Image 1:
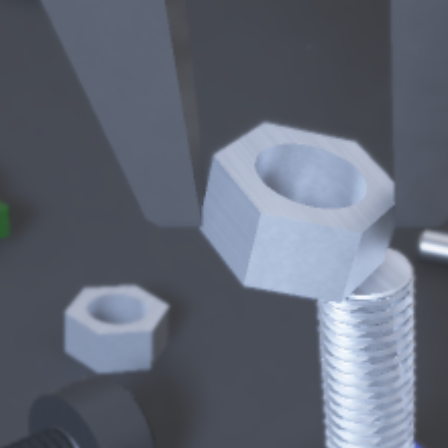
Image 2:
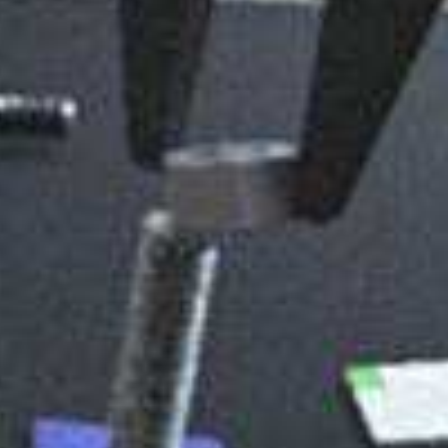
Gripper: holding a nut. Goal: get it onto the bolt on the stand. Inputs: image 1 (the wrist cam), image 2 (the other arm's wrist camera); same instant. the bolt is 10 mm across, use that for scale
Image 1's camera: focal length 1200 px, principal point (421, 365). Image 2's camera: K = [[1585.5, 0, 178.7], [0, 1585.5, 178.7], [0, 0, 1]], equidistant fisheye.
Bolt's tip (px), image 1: (364, 269)
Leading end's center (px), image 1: (292, 247)
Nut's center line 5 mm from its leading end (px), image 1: (303, 205)
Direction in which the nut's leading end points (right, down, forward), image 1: [-0.28, 0.74, 0.61]
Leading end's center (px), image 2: (233, 220)
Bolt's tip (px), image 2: (181, 224)
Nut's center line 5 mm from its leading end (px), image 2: (230, 181)
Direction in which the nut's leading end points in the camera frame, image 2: [0.07, 0.99, 0.13]
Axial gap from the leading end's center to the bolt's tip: 2.6 mm
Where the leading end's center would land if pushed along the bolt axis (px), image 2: (229, 240)
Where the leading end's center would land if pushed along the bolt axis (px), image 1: (293, 269)

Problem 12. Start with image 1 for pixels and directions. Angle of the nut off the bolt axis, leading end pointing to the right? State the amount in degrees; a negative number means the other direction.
-16.1

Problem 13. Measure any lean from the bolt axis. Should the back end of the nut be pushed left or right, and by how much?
Left, 16.1°

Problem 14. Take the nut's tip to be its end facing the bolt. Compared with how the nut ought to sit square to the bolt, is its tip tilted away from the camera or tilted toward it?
Away from the camera

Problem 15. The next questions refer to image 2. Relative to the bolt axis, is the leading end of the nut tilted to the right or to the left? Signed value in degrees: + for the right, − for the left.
14.1

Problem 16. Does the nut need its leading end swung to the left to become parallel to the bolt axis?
Yes
